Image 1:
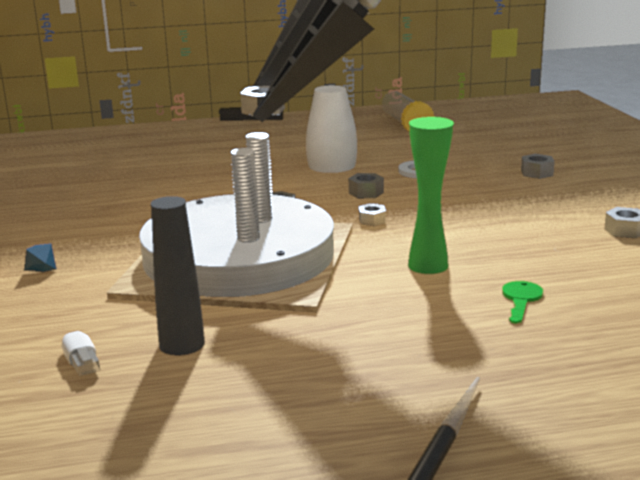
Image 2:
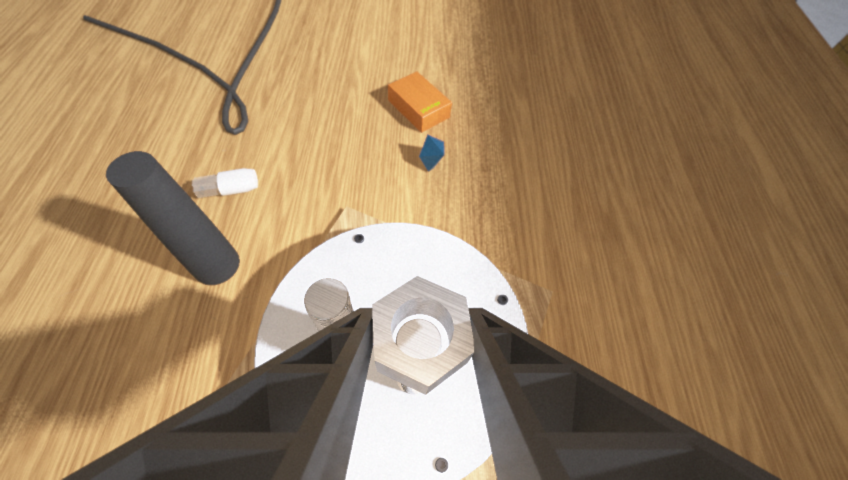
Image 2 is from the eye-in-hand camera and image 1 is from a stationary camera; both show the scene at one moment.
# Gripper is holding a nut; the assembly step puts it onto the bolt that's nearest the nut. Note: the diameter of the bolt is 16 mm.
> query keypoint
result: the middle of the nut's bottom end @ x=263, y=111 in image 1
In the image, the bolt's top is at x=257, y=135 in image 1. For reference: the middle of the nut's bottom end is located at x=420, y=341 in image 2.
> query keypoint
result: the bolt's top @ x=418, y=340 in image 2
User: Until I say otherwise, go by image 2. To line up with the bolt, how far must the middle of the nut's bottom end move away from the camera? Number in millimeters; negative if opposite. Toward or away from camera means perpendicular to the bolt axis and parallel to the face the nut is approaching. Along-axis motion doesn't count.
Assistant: 5.1
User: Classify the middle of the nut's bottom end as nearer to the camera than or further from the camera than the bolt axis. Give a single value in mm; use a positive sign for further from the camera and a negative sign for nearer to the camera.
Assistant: -5.1
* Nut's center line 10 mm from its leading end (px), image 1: x=262, y=96
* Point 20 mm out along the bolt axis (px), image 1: x=255, y=106
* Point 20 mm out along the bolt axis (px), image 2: x=421, y=321
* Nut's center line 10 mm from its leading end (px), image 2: x=421, y=331
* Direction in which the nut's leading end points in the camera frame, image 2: [-0.05, 0.50, 0.86]
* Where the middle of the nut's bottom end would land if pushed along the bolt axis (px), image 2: x=417, y=355
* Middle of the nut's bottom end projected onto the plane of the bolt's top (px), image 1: x=264, y=135
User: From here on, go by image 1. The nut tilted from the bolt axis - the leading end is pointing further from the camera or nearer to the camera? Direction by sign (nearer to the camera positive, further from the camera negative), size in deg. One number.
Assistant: 0
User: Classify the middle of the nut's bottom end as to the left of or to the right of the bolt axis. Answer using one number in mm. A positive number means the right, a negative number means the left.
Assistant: 5.1
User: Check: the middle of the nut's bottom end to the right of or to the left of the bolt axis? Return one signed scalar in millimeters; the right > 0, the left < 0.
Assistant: 5.1
